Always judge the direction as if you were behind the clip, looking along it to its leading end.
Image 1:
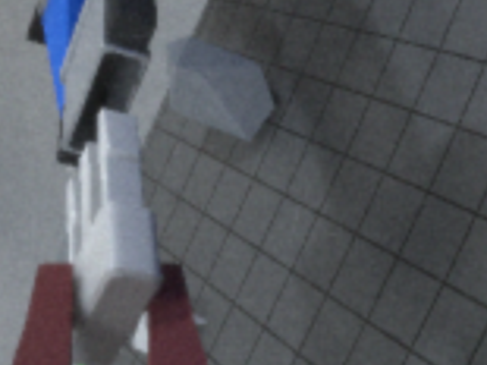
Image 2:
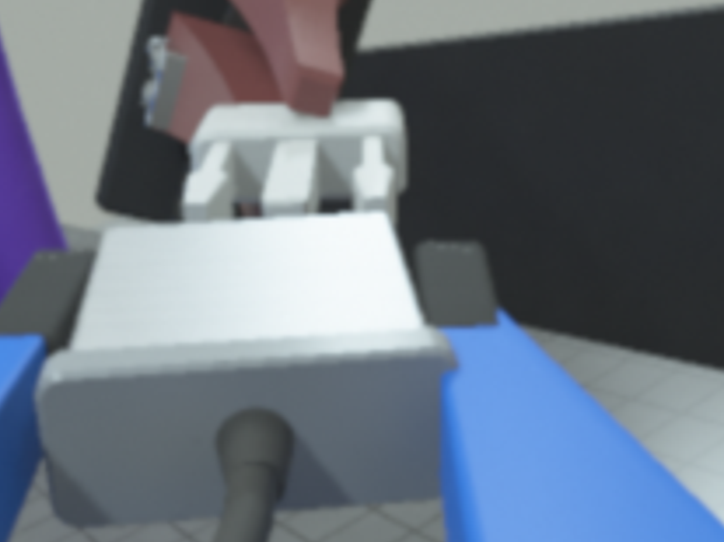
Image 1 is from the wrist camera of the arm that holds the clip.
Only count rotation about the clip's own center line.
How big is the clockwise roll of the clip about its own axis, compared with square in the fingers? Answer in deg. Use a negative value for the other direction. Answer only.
19
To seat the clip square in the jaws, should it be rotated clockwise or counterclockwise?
counterclockwise
